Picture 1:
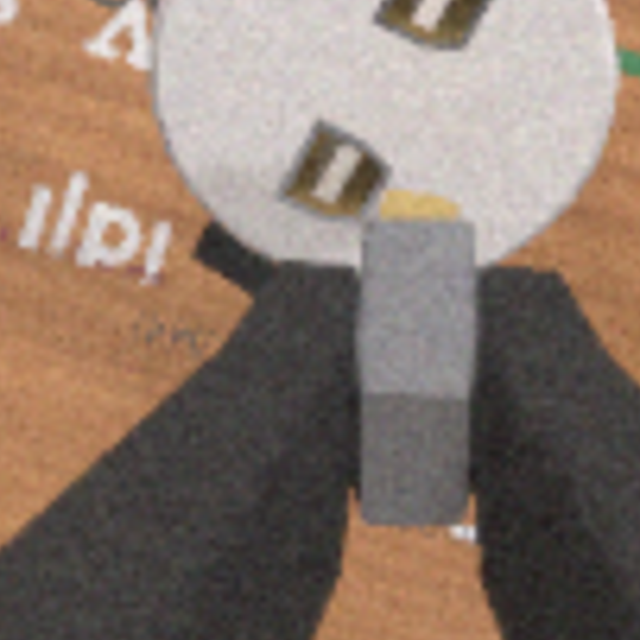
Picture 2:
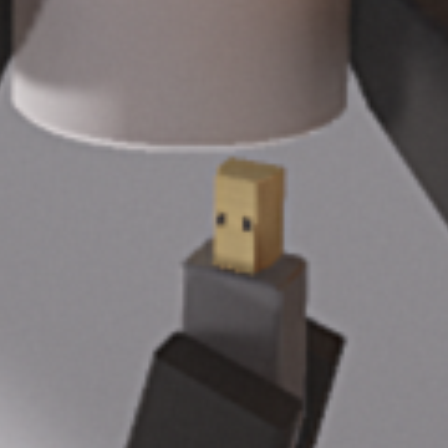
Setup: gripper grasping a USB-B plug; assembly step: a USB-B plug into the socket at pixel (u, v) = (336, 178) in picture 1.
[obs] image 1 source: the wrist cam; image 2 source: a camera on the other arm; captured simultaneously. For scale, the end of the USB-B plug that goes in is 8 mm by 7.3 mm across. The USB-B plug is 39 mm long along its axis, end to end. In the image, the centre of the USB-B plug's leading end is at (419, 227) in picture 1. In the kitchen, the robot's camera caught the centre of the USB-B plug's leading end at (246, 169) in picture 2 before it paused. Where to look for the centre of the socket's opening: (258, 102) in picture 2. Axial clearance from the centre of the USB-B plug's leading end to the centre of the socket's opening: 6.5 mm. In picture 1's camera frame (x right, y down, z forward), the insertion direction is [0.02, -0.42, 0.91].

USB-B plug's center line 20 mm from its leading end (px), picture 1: (416, 333)
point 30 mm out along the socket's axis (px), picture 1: (316, 331)
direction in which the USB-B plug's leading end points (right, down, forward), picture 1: [0.02, -0.42, 0.91]
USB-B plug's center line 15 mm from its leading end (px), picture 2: (244, 281)
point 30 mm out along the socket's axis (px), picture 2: (253, 313)
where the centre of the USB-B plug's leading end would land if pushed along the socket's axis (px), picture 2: (247, 120)
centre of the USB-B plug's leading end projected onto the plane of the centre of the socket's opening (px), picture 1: (420, 198)

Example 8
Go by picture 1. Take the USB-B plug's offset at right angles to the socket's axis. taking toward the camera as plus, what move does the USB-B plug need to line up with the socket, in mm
+1.5 mm

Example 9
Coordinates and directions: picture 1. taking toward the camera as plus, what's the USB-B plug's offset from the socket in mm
-1.5 mm

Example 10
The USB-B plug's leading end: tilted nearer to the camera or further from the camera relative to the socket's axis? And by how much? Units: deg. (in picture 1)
0.0°

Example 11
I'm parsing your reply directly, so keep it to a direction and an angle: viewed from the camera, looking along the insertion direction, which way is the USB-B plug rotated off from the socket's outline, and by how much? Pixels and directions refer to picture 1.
counterclockwise 26.6°
